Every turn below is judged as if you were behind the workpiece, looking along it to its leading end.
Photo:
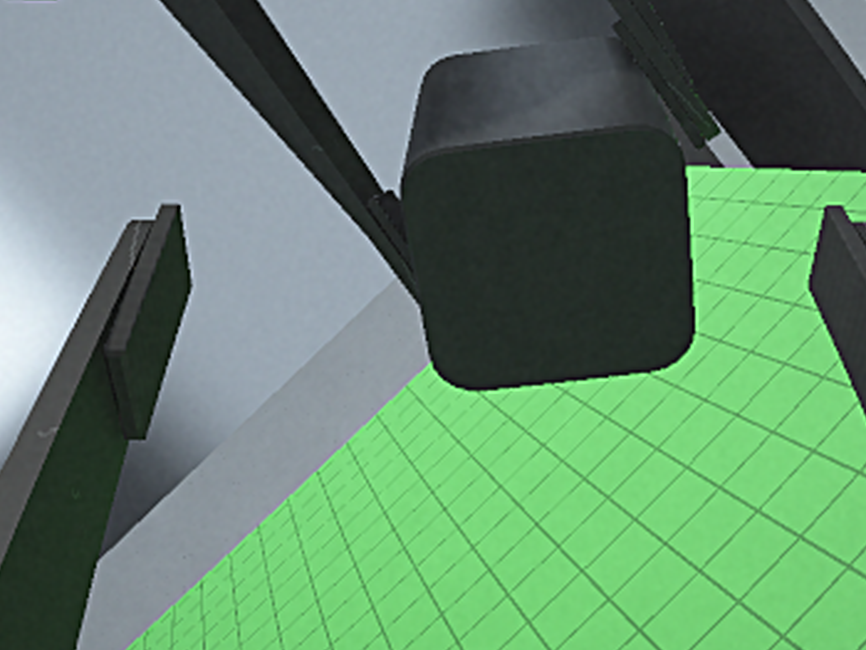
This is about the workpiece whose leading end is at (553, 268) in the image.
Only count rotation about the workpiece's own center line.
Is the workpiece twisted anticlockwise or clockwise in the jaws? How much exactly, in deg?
29.5 degrees anticlockwise
